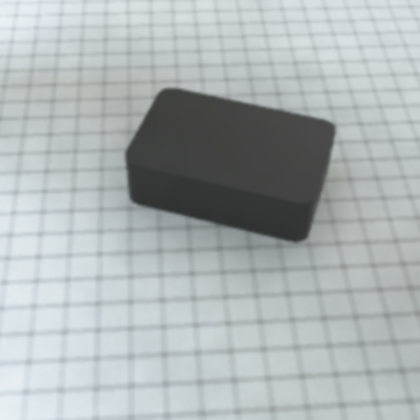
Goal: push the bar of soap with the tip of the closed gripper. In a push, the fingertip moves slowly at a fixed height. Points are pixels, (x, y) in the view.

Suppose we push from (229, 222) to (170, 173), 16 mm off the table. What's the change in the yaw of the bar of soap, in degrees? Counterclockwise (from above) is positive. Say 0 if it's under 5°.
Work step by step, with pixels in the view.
In the view, it goes mostly left.
The center of mass is at (231, 162). Projected to the push's height, it's at (231, 156).
The push's line passes below the center of mass.
Pushing left, below the center of mass, turns it clockwise.
Answer: -17
